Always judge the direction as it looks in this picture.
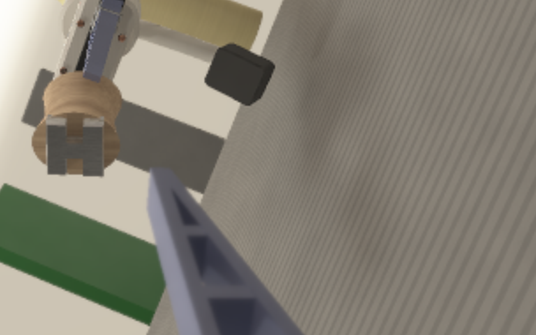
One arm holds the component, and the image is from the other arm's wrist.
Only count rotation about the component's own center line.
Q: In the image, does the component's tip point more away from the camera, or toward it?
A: Toward
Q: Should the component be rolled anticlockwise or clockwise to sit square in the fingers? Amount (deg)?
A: Clockwise, 19°
